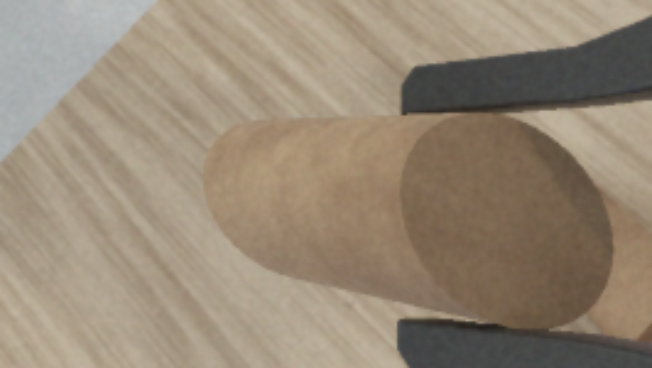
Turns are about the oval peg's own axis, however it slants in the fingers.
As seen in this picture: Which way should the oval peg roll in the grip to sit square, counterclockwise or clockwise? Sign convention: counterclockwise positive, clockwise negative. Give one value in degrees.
27
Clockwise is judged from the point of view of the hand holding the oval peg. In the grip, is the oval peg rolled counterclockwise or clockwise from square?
clockwise
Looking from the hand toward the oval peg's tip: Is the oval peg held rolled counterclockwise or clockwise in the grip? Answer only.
clockwise
